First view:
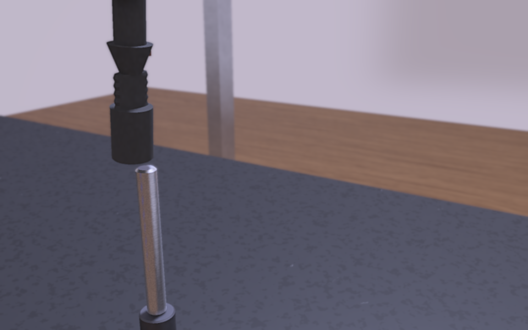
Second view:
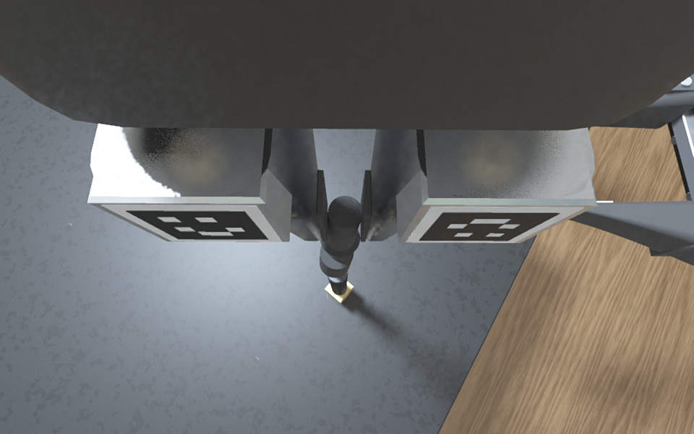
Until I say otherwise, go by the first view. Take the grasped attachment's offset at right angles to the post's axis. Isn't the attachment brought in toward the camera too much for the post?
No
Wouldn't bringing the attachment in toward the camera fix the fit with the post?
Yes
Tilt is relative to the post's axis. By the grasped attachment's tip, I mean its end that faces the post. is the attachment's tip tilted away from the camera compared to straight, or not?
yes
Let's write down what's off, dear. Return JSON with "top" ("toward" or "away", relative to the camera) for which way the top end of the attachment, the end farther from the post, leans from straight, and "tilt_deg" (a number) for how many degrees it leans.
{"top": "toward", "tilt_deg": 5}
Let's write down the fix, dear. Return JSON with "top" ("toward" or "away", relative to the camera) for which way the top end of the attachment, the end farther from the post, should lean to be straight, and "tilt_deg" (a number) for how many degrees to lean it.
{"top": "away", "tilt_deg": 5}
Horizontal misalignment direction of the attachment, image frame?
left
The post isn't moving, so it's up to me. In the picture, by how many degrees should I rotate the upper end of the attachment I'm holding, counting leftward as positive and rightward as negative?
3°
